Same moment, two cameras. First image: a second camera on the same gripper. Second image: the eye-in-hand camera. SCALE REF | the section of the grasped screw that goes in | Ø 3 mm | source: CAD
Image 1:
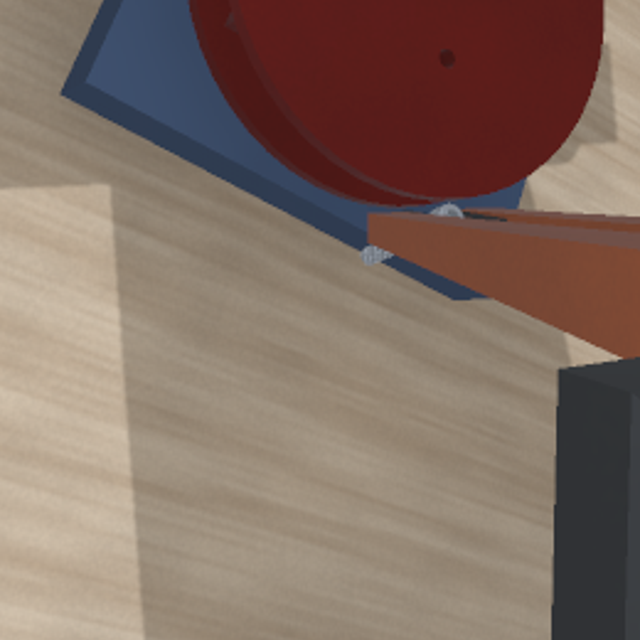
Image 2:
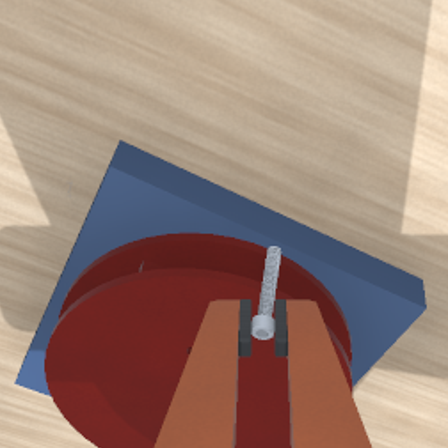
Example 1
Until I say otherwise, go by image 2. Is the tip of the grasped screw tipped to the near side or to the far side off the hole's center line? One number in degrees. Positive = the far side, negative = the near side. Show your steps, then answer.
If it were straight, the grasped screw would be seen about 39° from end-on
It's seen about 50° from end-on
Its back end leans 50 - 39 = 11° to the far side, so its tip points to the near side
=> -11

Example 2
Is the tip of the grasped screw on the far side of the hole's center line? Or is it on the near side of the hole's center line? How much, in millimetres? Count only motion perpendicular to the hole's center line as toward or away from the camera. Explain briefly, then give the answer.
Image 2: tip at (274, 250), hole at (193, 351)
Image 1: tip at (367, 256), hole at (447, 58)
Let g be the gap along the axis, d the offset away from image 2's camera, and s the offset to the right in image 2
s ≈ 15.2 mm
In image 2 it looks -24.1 mm out along the axis: 0.73 g + 0.68 d - 0.04 s = -24.1
In image 1 it looks 25.9 mm across the axis (down is positive): -0.92 d - 0.4 s = 25.9
Solving: g = 0.2 mm, d = -34.8 mm
=> 34.8 mm to the near side

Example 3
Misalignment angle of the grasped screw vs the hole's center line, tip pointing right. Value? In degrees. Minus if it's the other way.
2

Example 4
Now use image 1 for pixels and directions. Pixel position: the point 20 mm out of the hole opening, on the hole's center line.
(523, 34)

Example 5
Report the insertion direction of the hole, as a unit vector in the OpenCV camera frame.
[-0.60, 0.13, 0.79]

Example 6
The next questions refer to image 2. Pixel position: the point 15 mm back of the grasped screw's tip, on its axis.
(266, 307)

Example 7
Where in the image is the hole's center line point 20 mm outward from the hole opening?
(181, 415)

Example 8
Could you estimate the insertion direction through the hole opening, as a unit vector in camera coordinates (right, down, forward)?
[0.06, -0.70, 0.71]

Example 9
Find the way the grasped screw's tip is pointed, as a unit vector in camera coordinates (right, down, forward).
[0.12, -0.82, 0.56]

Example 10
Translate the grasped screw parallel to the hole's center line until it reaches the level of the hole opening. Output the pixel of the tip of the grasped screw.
(274, 249)

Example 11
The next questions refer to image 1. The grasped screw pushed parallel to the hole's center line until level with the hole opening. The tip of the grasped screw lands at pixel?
(366, 256)

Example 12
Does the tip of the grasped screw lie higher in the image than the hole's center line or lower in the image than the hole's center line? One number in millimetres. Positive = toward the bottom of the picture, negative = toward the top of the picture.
28.8

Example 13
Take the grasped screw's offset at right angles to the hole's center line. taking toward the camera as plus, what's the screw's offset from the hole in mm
+24.7 mm

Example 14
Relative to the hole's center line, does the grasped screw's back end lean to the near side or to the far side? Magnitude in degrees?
Unclear from this view: probably between 1 degree to the far side and 31 degrees to the far side. A closer look or another angle would help.
